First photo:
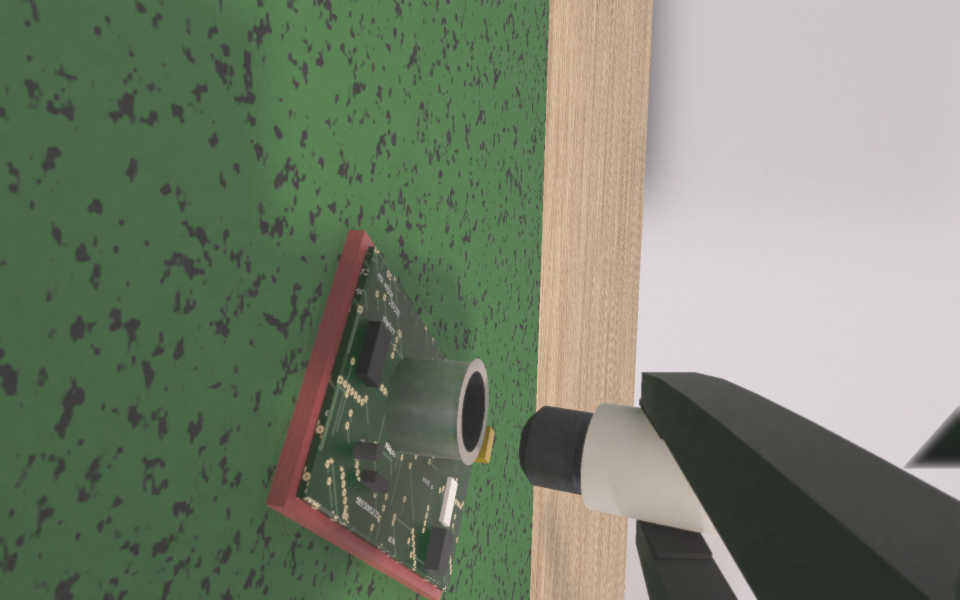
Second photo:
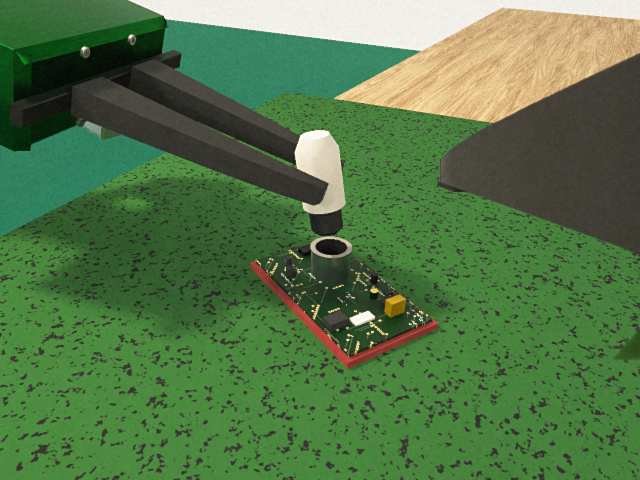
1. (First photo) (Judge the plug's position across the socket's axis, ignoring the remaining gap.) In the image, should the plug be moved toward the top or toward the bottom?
Top
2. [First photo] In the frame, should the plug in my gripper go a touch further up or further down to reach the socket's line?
up
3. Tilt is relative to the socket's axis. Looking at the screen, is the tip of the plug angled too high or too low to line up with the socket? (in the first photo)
Too high
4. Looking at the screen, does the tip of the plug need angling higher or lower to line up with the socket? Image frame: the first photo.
Lower
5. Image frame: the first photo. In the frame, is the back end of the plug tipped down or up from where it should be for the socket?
down
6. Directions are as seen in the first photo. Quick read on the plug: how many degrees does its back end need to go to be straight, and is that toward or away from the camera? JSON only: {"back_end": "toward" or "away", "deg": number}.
{"back_end": "away", "deg": 9}
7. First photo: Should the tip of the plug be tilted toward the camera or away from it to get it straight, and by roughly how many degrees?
Toward the camera, 9°
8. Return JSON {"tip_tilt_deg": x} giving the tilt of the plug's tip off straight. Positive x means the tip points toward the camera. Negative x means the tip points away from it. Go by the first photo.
{"tip_tilt_deg": -9}
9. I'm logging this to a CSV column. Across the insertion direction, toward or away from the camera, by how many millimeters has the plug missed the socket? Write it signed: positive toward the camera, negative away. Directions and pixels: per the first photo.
-1.3
